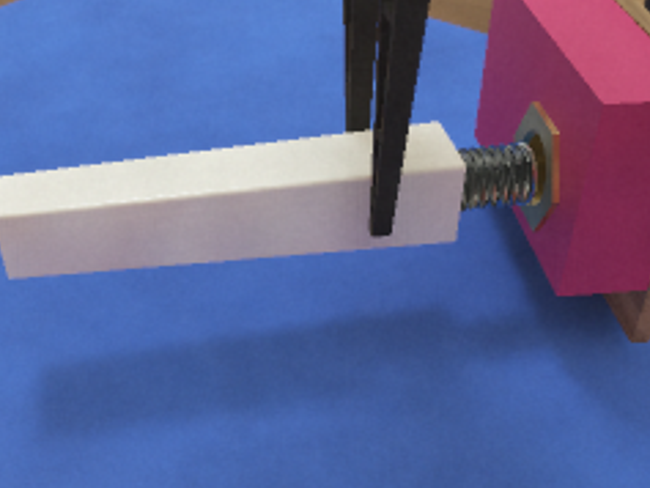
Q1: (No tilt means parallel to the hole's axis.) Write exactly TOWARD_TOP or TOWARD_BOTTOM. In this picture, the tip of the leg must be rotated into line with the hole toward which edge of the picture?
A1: TOWARD_BOTTOM
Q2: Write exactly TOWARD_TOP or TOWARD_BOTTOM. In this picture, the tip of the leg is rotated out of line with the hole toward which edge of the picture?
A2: TOWARD_TOP
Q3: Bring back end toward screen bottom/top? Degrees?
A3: Toward screen top, 2°
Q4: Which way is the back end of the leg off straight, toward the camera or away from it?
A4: Toward the camera, by 4°.
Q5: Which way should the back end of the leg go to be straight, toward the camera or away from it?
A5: Away from the camera, by 4°.
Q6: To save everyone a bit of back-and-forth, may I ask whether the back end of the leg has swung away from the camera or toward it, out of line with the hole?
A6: Toward
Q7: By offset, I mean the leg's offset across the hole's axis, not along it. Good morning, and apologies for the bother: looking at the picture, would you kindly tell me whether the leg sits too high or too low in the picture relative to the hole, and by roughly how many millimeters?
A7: Too low, by 1.3 mm
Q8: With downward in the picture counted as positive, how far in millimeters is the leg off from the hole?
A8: +1.3 mm
